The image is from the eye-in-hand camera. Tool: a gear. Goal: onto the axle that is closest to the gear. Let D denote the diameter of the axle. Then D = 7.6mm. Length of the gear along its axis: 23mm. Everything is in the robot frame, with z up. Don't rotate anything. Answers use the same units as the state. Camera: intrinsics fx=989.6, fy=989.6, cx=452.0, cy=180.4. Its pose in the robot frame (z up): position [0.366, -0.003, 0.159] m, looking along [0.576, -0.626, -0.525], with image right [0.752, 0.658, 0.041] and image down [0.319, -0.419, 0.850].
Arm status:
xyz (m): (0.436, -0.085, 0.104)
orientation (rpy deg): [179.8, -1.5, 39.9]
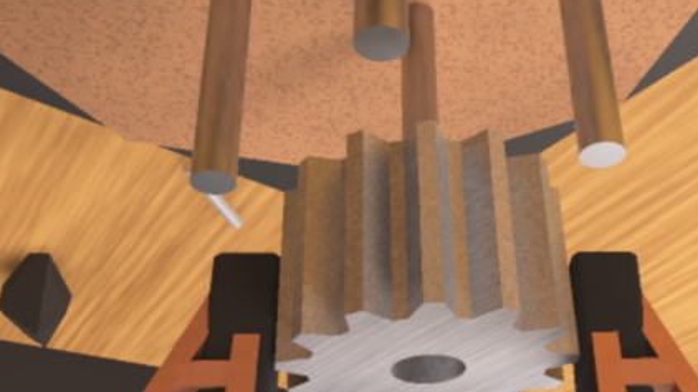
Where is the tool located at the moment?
(0.436, -0.085, 0.104)
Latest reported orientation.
[179.8, -1.5, 39.9]
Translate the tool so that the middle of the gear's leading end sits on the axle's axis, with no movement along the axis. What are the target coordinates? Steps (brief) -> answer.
Now at (0.436, -0.085, 0.104)
Move by (-0.007, 0.001, 0.000)
x: 0.436 - 0.007 = 0.429
y: -0.085 + 0.001 = -0.084
z: 0.104 + 0.000 = 0.104
Answer: (0.429, -0.084, 0.104)
